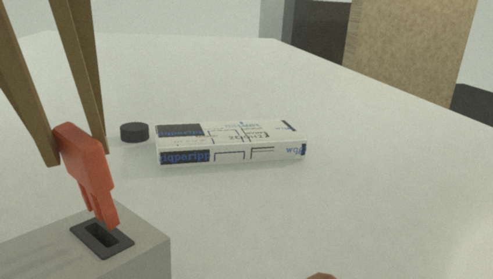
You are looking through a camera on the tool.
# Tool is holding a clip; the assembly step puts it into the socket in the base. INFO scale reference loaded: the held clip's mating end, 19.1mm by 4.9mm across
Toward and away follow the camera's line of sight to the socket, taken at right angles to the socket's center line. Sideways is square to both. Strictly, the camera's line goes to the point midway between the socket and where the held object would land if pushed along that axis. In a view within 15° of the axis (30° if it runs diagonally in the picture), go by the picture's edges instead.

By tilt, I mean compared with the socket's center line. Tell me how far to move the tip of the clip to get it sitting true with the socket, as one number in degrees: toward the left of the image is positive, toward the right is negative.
8.7°

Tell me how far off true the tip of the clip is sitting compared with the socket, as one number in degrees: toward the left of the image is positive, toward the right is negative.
-8.7°

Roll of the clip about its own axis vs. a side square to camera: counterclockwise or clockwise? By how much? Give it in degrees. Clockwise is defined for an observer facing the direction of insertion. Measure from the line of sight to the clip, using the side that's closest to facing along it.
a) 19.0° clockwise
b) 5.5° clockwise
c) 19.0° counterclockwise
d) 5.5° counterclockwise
c

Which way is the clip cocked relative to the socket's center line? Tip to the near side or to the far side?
Far side

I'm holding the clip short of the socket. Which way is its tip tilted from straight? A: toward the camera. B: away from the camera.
B

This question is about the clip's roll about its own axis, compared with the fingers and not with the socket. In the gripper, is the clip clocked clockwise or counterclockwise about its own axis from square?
Counterclockwise
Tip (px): [103, 216]
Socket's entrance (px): [101, 234]
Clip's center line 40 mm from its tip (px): [76, 140]
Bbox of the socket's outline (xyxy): [83, 221, 120, 248]
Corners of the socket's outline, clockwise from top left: [83, 227], [96, 221], [120, 242], [107, 248]
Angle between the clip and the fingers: 0.0°
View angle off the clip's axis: 45.6°
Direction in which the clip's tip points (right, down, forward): [0.00, 0.80, 0.59]
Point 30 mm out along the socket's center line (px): [94, 170]

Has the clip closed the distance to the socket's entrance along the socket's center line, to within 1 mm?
No
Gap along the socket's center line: 8.0 mm
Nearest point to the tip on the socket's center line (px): [99, 218]
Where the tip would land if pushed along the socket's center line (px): [105, 232]
